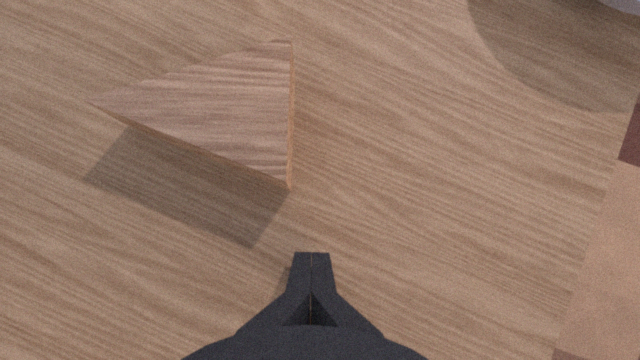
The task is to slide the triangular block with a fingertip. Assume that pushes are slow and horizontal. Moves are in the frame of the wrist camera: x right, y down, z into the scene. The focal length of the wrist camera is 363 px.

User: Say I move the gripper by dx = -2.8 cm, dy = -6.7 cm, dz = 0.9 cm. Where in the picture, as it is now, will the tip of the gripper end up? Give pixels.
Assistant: (253, 124)

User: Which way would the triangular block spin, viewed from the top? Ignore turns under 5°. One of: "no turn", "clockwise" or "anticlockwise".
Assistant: anticlockwise

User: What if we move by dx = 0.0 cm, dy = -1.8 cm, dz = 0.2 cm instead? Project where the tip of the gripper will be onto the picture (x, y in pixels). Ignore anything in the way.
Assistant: (311, 230)
